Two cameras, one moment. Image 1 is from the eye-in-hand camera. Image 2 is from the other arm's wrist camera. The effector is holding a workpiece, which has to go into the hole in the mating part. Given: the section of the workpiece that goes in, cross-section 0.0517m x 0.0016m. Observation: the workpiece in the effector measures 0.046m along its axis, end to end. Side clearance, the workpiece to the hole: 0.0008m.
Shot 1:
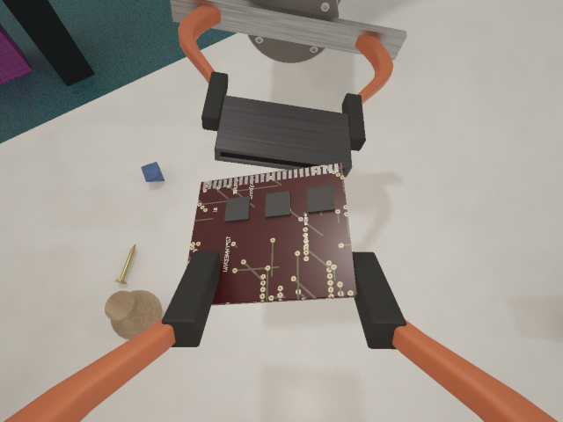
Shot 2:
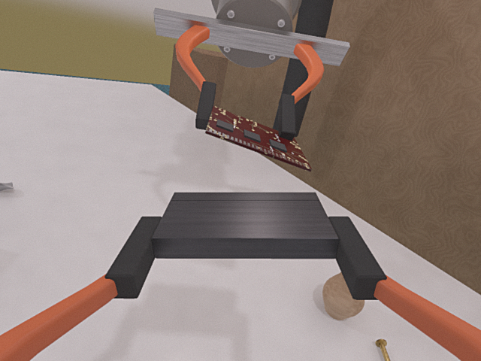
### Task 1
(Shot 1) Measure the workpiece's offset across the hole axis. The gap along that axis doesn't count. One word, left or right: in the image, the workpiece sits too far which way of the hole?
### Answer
left
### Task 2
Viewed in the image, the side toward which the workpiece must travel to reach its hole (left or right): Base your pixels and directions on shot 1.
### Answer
Right
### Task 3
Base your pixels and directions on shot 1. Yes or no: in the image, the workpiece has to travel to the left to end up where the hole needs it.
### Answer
No
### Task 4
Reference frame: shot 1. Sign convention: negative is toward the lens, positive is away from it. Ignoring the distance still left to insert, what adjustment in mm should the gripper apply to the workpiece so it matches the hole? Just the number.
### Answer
16.0
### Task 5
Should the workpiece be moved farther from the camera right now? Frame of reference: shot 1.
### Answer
Yes
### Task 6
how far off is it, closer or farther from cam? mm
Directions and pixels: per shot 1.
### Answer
closer, 16.0 mm
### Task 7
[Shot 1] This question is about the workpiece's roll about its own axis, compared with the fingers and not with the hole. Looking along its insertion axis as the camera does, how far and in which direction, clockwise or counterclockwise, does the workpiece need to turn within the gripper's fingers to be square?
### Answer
It needs to turn 12.8° clockwise in the fingers.
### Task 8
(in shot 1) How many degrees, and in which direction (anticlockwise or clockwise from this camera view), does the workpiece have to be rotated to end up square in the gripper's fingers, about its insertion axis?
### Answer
12.8°, clockwise
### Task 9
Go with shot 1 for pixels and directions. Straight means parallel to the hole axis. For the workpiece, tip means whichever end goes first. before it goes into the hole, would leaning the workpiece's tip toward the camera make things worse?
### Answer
no
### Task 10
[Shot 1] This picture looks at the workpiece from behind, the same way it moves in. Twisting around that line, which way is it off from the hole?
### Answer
Counterclockwise.
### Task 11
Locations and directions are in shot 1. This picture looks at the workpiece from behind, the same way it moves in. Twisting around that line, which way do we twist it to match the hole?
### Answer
Clockwise.
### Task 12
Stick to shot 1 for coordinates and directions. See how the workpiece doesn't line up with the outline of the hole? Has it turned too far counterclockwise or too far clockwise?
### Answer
counterclockwise
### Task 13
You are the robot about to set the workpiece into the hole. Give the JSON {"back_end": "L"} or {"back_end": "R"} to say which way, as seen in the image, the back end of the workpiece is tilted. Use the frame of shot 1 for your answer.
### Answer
{"back_end": "R"}
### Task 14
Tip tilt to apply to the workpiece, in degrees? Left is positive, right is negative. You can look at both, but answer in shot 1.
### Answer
-1.9°
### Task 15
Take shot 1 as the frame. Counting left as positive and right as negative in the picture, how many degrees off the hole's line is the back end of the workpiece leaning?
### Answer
-1.9°
